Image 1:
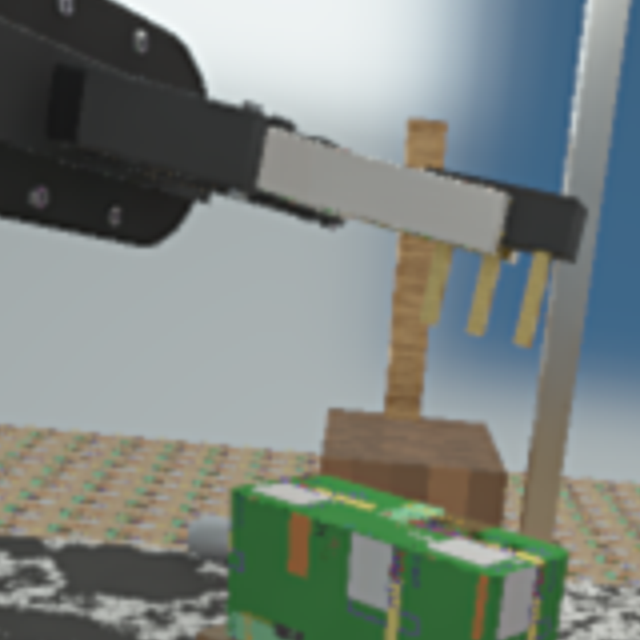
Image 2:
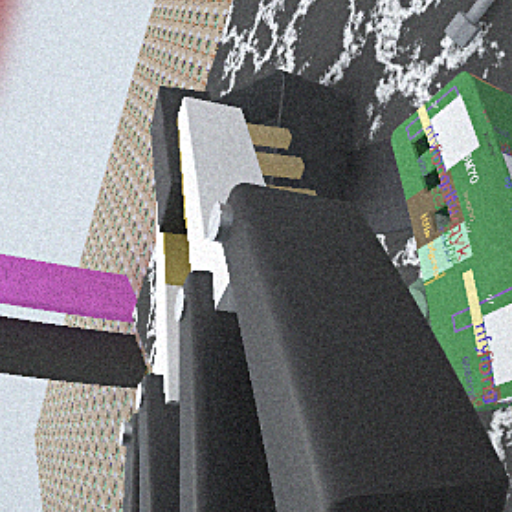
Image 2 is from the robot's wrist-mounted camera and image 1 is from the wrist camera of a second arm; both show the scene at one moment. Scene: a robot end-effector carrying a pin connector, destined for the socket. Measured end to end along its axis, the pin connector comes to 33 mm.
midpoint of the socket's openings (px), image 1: (475, 534)
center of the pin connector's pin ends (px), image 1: (475, 334)
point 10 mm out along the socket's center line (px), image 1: (479, 495)
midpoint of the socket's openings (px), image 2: (430, 179)
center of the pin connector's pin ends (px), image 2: (300, 168)
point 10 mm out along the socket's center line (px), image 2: (407, 172)
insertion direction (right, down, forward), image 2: [0.93, 0.20, 0.30]
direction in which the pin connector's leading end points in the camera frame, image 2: [0.99, 0.10, 0.13]
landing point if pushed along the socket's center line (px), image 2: (434, 203)
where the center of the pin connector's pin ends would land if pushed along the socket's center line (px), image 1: (454, 526)
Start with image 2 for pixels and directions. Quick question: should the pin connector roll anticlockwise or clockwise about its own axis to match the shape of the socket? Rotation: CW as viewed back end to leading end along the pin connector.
clockwise
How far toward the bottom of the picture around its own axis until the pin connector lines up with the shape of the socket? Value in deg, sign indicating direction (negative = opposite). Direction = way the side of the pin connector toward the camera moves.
+20
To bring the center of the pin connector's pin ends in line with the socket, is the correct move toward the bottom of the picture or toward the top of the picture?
up
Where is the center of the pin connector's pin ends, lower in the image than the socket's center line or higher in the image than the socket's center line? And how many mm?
6 mm lower
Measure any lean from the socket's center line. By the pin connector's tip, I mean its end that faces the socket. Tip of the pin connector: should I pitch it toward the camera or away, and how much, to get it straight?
Away, 9°
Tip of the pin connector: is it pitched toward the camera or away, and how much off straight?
Toward, 9°
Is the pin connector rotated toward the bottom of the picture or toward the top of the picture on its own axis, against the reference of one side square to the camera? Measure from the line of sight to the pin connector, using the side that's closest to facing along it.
down
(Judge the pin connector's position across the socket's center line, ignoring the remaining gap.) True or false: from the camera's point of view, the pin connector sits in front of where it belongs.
True
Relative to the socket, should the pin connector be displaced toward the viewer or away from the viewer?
Away from the viewer
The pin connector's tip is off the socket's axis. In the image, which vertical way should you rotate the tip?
Down
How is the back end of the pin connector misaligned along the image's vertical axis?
Tilted down
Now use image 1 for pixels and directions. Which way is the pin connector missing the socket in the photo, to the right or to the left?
It's missing it to the left.
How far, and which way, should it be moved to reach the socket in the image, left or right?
5 mm right
